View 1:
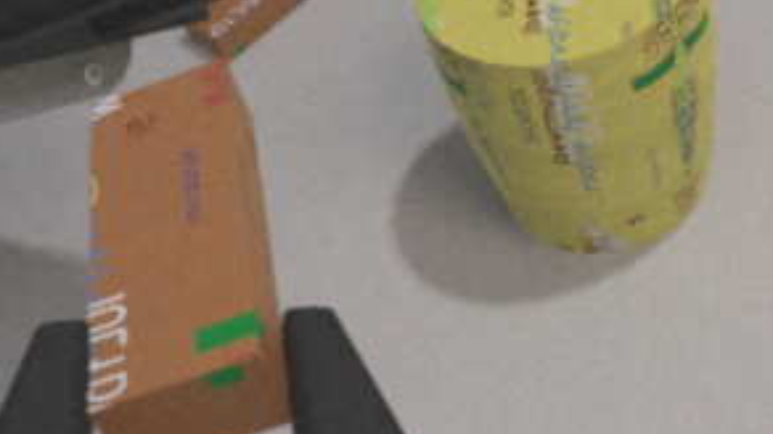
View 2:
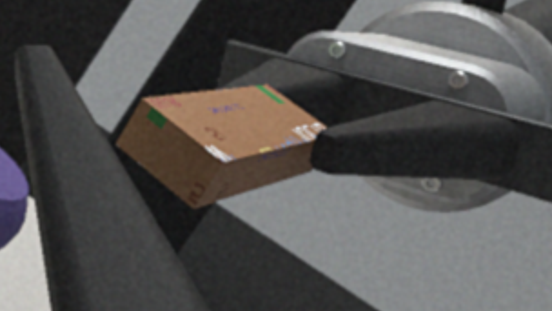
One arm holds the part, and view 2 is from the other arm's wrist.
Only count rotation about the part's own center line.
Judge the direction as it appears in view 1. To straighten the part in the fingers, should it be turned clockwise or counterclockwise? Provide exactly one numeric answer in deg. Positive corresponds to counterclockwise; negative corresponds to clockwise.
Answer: -20

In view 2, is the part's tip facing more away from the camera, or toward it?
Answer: toward

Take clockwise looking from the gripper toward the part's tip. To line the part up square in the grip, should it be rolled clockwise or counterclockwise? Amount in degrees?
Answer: clockwise, 20 deg

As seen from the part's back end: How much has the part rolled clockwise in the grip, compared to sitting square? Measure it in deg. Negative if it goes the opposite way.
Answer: -20
